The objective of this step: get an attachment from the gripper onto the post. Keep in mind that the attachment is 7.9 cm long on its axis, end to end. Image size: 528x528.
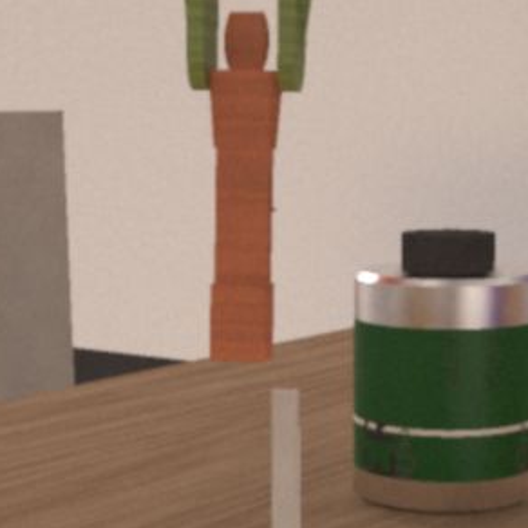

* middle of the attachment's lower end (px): x=241, y=359

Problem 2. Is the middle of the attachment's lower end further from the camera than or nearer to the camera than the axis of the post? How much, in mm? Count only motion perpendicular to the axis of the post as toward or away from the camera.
Can't tell exactly from this view: somewhere between 12 mm nearer and 1 mm nearer. A closer look or another angle would help.
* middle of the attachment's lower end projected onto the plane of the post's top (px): x=241, y=395
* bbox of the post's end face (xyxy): [271, 389, 299, 392]
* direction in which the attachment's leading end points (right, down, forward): [-0.02, 0.97, 0.25]
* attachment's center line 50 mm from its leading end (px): x=244, y=145

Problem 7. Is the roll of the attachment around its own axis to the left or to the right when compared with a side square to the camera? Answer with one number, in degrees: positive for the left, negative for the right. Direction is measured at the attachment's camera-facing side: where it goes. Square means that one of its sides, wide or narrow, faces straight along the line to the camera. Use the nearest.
12
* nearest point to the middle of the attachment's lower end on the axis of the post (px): x=285, y=354

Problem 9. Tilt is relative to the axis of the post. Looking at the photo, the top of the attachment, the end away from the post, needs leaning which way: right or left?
left

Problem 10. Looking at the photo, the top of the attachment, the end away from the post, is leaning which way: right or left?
right

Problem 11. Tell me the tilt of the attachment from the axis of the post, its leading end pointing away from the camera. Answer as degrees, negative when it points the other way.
-1
